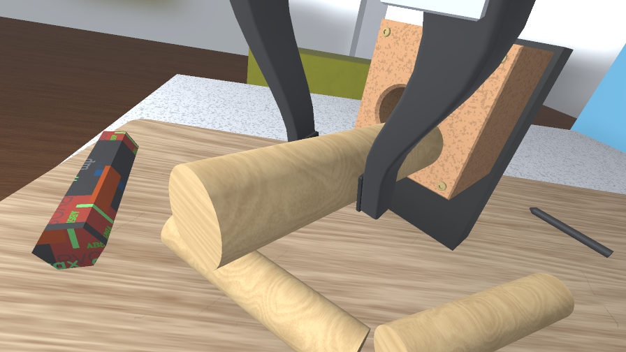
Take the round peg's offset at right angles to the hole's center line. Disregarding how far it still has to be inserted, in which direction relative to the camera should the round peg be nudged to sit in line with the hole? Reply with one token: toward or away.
away
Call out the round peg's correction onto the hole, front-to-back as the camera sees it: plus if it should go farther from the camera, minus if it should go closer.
+8.4 mm
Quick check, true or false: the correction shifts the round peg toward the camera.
False
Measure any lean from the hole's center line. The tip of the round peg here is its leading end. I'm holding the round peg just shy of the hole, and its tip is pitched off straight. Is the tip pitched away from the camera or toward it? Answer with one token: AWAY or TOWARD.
AWAY
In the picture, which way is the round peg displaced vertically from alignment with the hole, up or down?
Down
